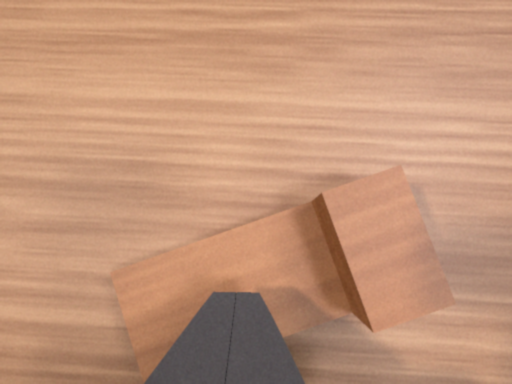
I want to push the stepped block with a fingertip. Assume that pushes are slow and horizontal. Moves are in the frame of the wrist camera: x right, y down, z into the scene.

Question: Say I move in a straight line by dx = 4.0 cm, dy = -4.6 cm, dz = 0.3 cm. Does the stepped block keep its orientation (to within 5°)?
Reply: No.

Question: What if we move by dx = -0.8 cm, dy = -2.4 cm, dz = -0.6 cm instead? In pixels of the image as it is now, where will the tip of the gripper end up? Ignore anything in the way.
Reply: (209, 226)

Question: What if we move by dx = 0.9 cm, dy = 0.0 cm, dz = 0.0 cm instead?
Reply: (266, 302)
